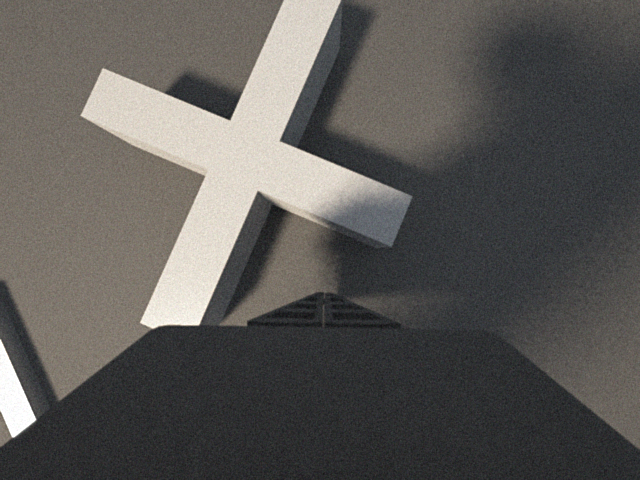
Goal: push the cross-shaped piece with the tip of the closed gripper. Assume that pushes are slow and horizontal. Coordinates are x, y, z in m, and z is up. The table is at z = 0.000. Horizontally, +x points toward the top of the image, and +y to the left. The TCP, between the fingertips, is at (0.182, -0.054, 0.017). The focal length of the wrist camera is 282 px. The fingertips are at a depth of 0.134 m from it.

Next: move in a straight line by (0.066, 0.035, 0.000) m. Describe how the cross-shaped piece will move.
It slides along with almost no turn.

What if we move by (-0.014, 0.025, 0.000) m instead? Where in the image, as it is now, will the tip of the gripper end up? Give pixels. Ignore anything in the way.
(271, 337)

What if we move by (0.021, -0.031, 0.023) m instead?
(402, 263)

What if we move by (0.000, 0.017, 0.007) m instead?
(285, 308)

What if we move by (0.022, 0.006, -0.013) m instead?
(311, 260)

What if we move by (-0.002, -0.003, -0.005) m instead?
(330, 308)

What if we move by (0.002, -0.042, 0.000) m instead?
(412, 302)

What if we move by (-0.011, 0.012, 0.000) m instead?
(298, 331)
